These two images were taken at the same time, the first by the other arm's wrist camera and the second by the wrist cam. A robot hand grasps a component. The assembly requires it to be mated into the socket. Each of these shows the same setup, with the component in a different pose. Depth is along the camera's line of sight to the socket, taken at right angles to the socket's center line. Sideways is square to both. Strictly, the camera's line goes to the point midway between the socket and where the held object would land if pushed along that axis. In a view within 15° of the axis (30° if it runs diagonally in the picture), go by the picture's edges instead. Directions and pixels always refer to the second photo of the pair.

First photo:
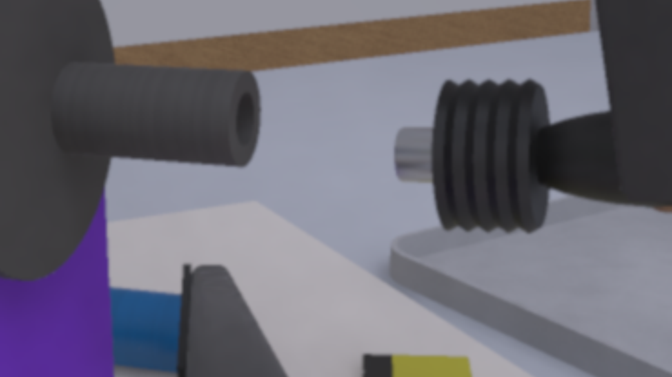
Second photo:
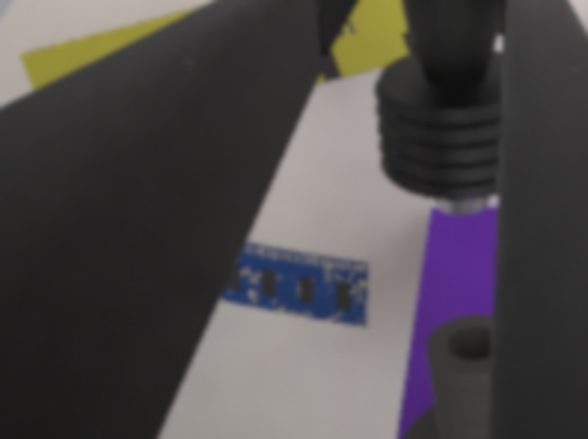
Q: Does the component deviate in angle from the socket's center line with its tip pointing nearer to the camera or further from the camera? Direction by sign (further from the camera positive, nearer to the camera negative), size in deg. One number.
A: 4
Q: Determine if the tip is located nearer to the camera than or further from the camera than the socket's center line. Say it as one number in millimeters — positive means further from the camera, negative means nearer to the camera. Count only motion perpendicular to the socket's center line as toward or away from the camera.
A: 4.9
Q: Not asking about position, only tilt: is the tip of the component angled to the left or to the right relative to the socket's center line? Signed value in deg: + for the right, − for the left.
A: -2

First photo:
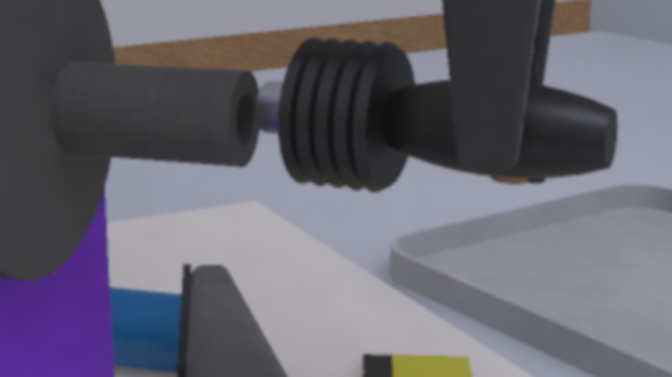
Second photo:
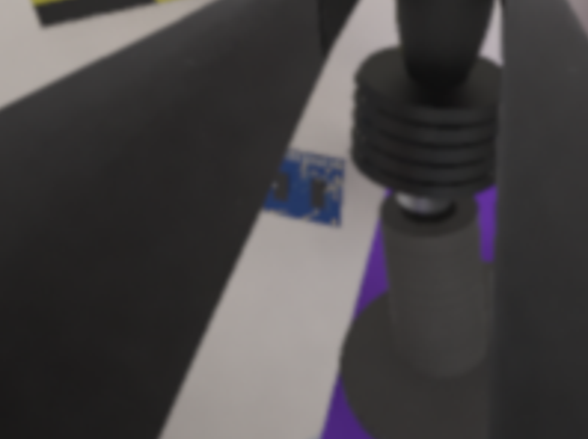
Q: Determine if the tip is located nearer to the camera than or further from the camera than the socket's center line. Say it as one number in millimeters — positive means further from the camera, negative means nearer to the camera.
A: -2.5
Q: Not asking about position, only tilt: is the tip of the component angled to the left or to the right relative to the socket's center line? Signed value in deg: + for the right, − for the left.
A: -8

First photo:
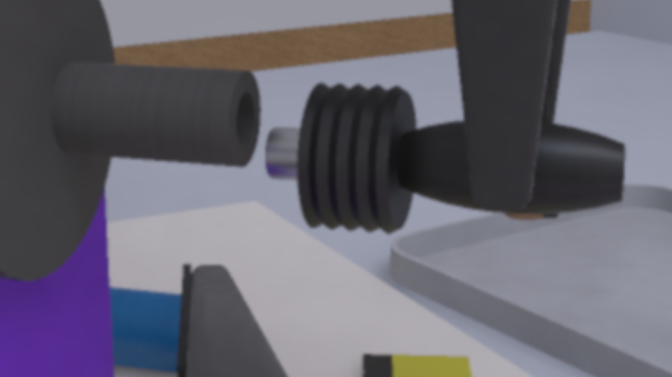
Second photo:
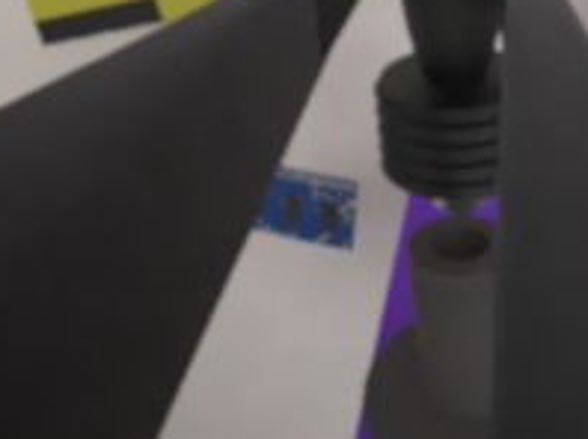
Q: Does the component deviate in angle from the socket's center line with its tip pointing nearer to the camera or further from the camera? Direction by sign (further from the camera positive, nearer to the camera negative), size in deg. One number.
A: 1
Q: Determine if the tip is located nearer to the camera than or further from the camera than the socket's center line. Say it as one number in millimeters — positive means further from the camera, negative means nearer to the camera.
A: 6.2
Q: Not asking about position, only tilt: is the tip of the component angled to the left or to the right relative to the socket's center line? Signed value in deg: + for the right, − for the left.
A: 0

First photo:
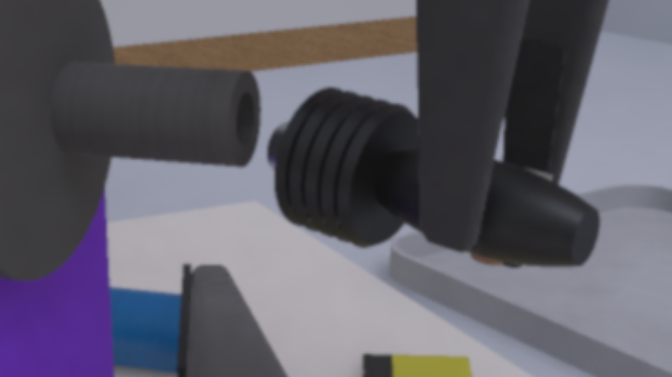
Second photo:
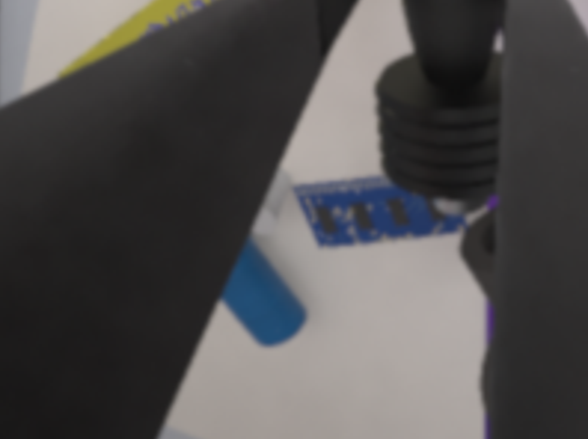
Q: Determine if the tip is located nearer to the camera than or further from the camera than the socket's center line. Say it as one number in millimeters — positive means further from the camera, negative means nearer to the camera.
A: 8.5
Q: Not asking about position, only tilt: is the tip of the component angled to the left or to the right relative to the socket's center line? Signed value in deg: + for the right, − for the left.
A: -21
